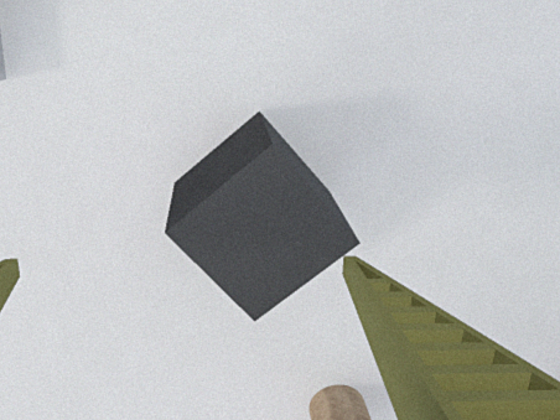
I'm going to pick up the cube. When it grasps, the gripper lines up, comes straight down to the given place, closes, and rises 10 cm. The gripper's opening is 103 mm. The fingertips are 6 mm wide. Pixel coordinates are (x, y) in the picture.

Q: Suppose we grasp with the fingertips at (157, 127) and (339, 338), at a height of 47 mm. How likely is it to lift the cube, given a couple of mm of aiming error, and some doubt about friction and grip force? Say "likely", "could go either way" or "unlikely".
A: could go either way
